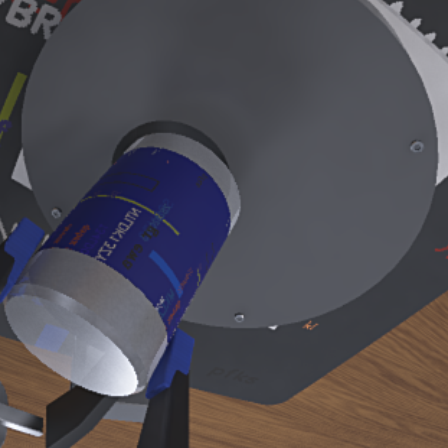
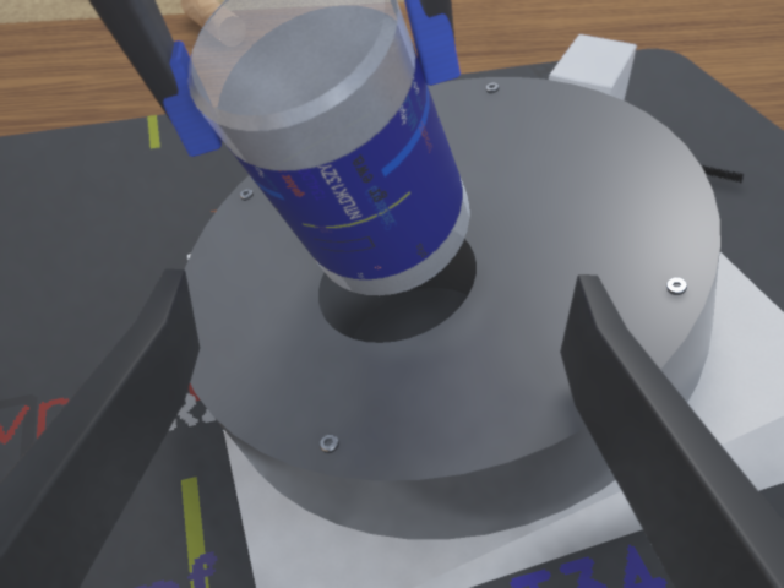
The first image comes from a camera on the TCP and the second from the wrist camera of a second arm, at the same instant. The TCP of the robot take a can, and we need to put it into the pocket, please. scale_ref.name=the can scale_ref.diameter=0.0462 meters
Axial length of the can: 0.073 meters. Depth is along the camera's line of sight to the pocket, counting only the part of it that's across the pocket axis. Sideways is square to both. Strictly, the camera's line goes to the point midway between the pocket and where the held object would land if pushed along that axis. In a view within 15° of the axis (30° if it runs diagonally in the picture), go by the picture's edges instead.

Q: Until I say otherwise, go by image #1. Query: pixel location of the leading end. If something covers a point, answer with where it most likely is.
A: x=181, y=186
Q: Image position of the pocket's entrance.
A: x=169, y=177
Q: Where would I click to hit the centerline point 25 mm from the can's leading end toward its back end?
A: x=148, y=231
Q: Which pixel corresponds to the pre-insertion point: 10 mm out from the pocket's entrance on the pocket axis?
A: x=162, y=191
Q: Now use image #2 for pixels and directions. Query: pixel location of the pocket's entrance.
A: x=395, y=277
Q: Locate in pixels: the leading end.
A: x=391, y=226
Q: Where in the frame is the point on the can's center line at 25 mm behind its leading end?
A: x=363, y=174
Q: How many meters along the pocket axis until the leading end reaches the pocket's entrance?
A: 0.0121 m
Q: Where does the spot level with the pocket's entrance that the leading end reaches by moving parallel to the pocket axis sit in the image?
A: x=401, y=255
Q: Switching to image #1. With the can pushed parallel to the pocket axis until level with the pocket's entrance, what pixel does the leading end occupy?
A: x=189, y=170
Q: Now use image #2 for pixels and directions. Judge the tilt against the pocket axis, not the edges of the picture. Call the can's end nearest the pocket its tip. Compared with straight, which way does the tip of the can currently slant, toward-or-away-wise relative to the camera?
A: Away from the camera
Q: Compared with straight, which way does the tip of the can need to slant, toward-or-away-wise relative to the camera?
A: Toward the camera
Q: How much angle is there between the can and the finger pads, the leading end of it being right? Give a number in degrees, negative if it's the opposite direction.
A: 6
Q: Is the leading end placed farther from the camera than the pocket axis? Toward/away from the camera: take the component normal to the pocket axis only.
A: yes
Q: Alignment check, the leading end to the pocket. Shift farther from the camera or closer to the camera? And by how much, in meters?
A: 0.0079 m closer
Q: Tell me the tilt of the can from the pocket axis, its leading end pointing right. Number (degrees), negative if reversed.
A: 6
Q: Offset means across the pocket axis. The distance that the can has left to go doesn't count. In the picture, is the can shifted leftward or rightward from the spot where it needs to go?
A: It's shifted rightward.
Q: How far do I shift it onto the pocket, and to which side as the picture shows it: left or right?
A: 3.9 mm to the left
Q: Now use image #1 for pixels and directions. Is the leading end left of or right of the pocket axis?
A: right
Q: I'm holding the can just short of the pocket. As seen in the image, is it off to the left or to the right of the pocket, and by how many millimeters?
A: To the right, 5.5 mm
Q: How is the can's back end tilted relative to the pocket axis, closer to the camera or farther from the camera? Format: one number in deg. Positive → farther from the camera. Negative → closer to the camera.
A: 11
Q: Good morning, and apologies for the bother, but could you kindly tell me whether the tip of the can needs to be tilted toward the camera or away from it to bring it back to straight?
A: Away
